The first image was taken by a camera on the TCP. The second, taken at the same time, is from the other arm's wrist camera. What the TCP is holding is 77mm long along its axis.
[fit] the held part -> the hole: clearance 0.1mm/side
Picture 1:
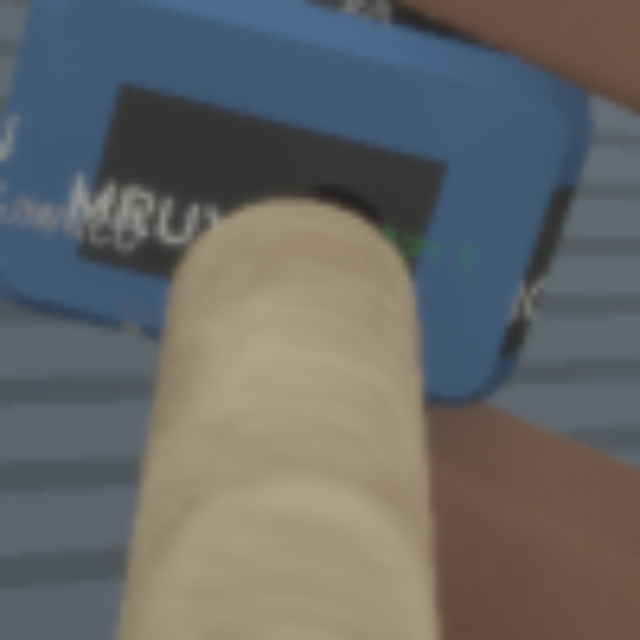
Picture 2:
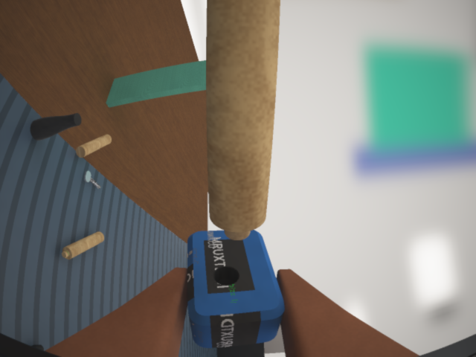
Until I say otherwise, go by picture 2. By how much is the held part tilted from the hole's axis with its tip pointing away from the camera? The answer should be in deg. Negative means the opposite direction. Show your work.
If it were straight, the held part would be seen about 50° from end-on
It's seen about 51° from end-on
Its back end leans 51 - 50 = 1° away from the camera, so its tip points towards the camera
So: -1

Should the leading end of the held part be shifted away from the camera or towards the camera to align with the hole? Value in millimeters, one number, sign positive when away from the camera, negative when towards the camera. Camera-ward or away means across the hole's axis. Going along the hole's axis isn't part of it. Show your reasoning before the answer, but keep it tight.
Picture 2: tip at x=237, y=232, hole at x=226, y=275
Picture 1: tip at x=294, y=271, hole at x=328, y=239
Let g be the gap along the axis, d the offset away from picture 2's camera, and s the offset to the right in picture 2
s ≈ 2.7 mm
In picture 2 it looks 11.9 mm out along the axis: 0.66 g + 0.75 d - 0.02 s = 11.9
In picture 1 it looks -2.2 mm across the axis (right is positive): -0.9 d + 0.43 s = -2.2
Solving: g = 13.9 mm, d = 3.7 mm
So: -3.7

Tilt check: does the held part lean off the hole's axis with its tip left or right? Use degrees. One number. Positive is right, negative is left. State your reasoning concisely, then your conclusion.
Tip at x=237, y=232
50 mm back along its center line: x=242, y=34
If it were straight, that would be at x=247, y=35
The difference has a component of 4.8 px left
At about 4.89 px/mm, that's 4.8 / 4.89 = 1.0 mm
Its back end leans asin(1.0 / 50) = 1° that way, so its tip points right
So: 1
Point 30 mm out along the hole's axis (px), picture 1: x=335, y=450
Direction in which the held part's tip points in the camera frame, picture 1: [0.03, -0.34, 0.94]
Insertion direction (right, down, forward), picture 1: [0.01, -0.33, 0.94]
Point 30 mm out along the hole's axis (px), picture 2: x=228, y=188
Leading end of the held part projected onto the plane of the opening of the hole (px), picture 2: x=235, y=266
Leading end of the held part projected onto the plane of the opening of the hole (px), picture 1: x=294, y=186
